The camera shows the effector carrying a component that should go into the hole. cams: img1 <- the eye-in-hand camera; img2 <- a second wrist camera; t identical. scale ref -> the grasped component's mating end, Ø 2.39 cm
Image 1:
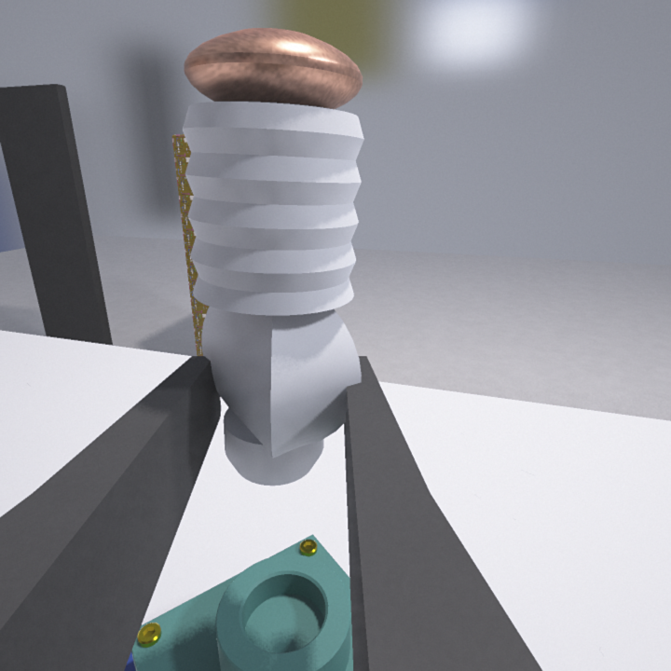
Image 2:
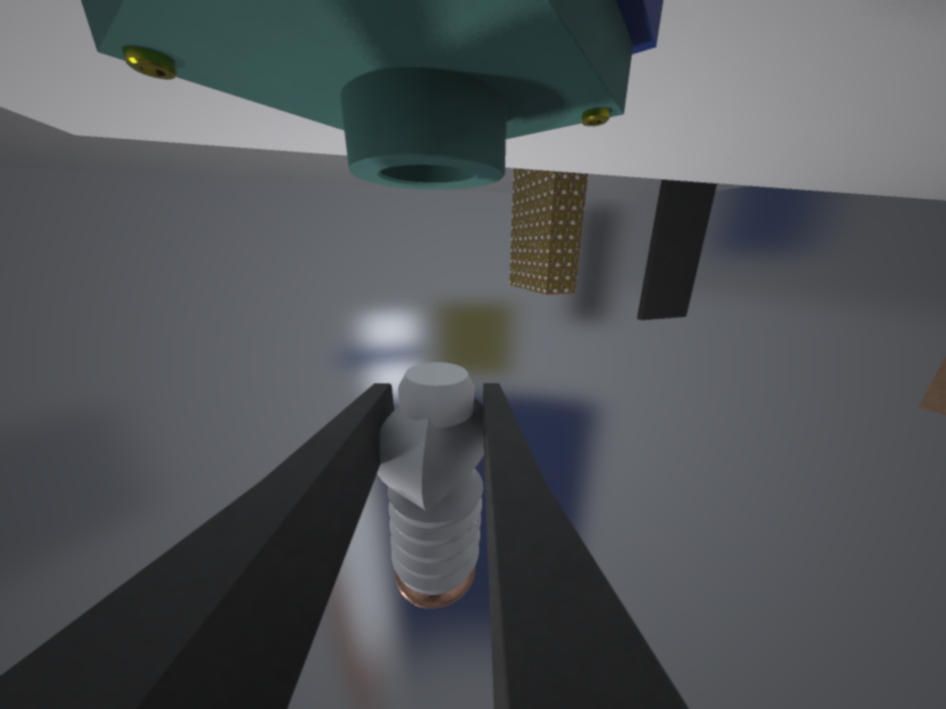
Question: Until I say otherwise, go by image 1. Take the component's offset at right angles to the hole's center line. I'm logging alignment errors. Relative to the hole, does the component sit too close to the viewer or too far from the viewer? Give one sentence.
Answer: It sits too close to the viewer.

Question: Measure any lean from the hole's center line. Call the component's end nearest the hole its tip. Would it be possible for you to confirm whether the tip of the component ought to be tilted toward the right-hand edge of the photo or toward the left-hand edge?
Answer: It ought to be tilted toward the right-hand edge.

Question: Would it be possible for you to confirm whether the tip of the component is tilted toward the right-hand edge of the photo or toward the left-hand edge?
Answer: It is tilted toward the left-hand edge.

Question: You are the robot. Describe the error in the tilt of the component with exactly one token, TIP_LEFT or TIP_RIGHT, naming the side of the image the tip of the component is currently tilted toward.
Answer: TIP_LEFT
